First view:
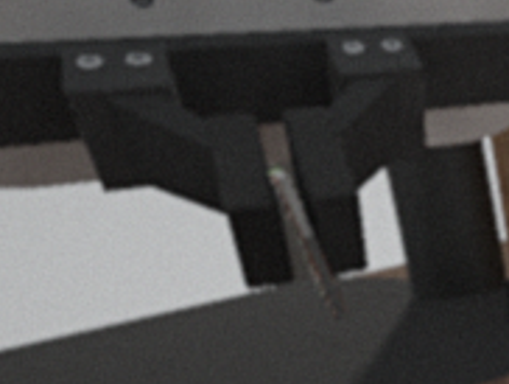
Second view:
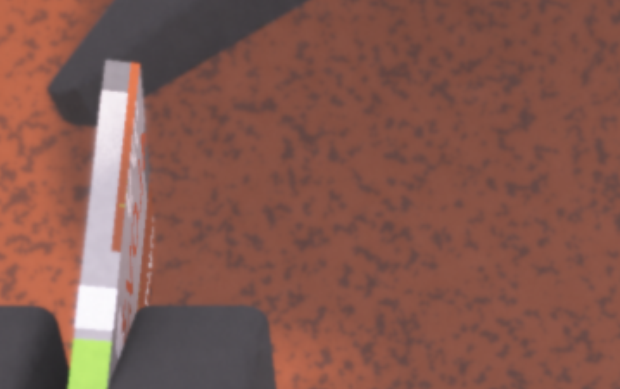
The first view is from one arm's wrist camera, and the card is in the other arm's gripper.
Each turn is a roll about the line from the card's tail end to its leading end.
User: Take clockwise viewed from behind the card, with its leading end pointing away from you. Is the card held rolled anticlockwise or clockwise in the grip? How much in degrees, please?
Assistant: Clockwise, 11°
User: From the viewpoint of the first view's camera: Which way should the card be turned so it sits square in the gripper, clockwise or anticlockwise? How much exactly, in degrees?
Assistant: Clockwise, 11°
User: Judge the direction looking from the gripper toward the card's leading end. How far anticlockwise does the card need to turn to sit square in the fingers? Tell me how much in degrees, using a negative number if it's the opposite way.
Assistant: 11
